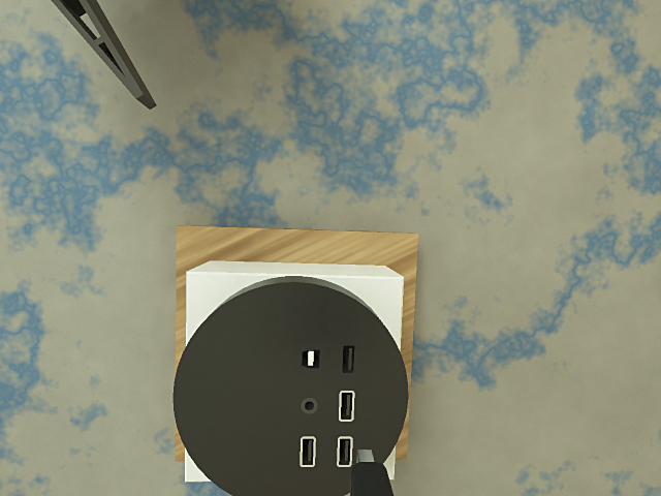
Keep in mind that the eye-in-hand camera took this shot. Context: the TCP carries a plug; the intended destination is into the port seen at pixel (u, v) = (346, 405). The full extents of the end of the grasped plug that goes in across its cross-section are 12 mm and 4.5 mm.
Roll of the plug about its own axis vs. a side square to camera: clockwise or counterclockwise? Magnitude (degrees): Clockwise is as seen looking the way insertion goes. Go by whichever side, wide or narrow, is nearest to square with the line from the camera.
Clockwise, 12.1°

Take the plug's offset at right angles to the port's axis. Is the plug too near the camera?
Yes

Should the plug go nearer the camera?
No

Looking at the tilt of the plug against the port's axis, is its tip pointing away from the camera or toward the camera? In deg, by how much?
Away, 3.4°

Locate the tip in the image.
[363, 468]

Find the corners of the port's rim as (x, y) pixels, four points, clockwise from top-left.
[341, 392], [352, 392], [351, 419], [340, 419]

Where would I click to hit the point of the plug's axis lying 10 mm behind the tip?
[367, 490]

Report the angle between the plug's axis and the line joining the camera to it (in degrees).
31.0°

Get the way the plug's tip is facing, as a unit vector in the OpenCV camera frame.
[-0.02, -0.03, 1.00]

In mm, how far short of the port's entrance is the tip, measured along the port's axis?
57.8 mm

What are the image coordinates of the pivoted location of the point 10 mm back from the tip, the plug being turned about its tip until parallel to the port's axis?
[368, 491]

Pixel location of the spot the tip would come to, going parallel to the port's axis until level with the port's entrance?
[344, 387]
